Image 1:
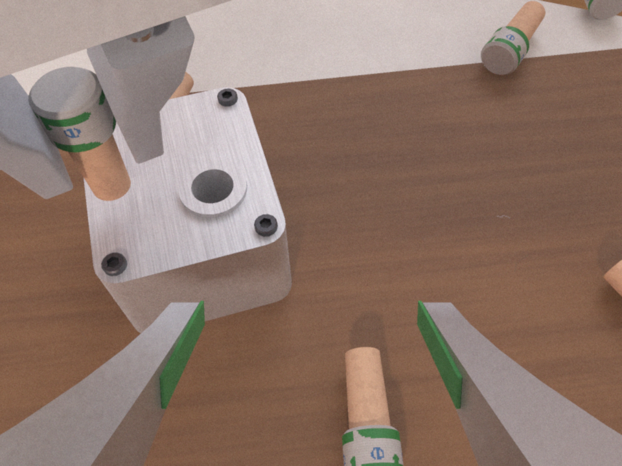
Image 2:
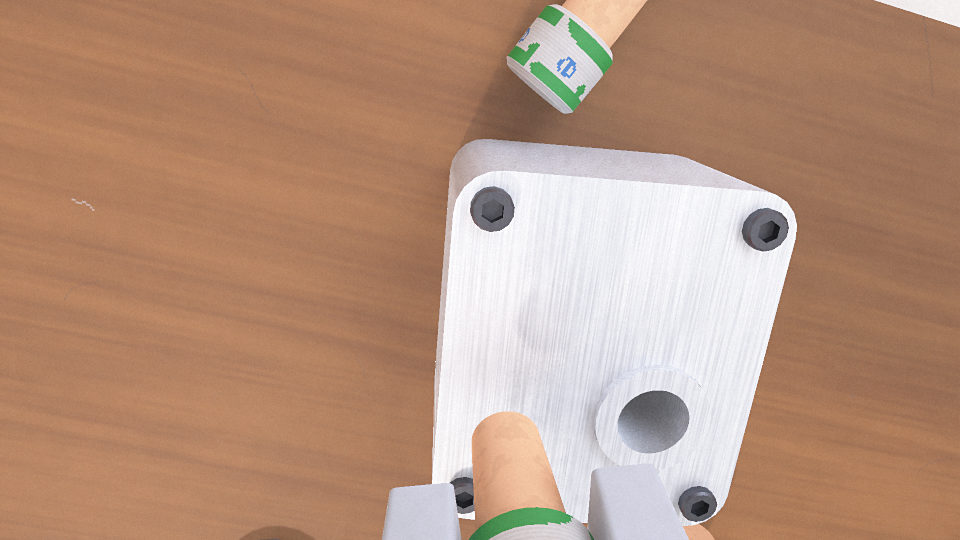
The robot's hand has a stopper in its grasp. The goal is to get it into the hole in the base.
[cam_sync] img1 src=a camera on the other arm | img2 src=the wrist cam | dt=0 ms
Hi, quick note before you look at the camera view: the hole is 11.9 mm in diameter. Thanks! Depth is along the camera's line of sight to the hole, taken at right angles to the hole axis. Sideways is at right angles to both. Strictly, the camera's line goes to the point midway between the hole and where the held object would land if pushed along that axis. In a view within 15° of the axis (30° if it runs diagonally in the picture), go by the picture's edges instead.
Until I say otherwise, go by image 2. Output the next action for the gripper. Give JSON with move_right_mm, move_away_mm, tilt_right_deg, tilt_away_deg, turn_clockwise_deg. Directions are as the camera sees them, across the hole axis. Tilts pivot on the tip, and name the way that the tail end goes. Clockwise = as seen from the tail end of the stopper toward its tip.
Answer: {"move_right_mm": 22.2, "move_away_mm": 12.2, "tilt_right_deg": -1, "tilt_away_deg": -1, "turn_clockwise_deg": 0}
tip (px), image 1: [111, 185]
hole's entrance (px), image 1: [212, 186]
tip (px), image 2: [505, 441]
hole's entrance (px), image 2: [653, 422]
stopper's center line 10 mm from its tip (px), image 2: [514, 486]
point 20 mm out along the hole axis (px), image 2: [702, 507]
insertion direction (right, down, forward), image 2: [-0.06, -0.33, 0.94]
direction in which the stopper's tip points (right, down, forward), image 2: [-0.07, -0.33, 0.94]
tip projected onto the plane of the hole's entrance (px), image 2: [500, 408]
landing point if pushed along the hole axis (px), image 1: [121, 204]
